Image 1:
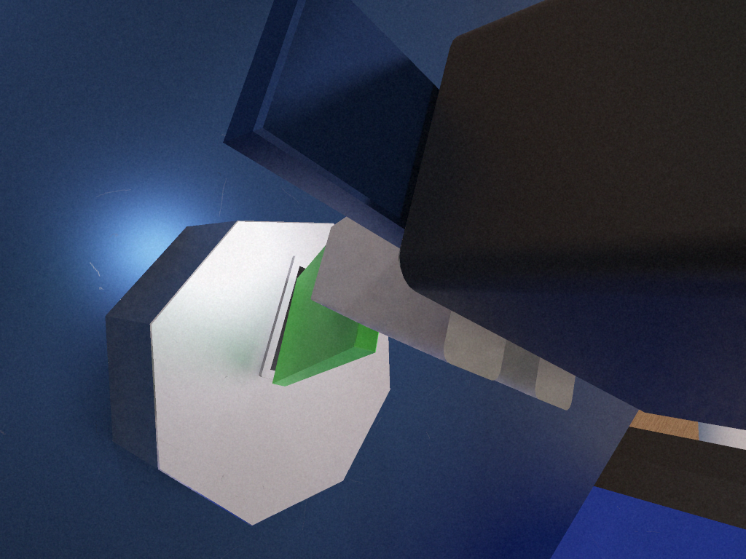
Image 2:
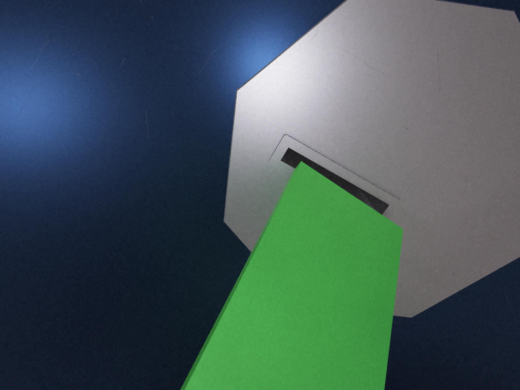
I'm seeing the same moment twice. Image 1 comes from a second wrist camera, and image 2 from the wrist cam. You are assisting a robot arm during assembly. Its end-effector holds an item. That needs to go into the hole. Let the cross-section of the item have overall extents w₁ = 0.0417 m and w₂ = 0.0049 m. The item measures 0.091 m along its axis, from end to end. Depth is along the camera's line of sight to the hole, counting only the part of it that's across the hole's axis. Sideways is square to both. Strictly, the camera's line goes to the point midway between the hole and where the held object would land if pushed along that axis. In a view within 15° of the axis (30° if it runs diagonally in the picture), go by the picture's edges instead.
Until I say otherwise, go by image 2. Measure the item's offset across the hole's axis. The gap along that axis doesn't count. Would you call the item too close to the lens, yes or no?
No
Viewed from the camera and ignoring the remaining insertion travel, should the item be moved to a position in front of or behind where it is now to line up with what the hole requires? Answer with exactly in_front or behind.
in_front
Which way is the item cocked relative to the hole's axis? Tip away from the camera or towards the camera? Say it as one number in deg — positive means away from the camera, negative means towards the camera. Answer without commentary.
-6
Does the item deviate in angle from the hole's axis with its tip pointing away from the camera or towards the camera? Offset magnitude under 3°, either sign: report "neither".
Towards
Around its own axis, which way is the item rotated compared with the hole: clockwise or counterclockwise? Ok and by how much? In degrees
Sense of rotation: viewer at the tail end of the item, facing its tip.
1° clockwise
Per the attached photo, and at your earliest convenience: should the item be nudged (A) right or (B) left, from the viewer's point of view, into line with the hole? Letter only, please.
B
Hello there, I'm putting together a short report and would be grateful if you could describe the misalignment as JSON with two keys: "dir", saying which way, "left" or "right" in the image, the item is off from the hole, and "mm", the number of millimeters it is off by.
{"dir": "right", "mm": 1}
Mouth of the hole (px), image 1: (290,318)
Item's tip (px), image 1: (291,330)
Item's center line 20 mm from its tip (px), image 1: (303,320)
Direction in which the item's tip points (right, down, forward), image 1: [-0.37, 0.27, 0.89]
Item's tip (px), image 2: (348,198)
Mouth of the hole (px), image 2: (336,183)
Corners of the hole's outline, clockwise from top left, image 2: (288,147), (389,204), (380,216), (280,160)
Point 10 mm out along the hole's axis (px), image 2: (341,192)
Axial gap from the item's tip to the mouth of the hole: 5 mm
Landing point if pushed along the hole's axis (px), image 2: (345,194)
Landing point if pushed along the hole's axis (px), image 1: (283,329)
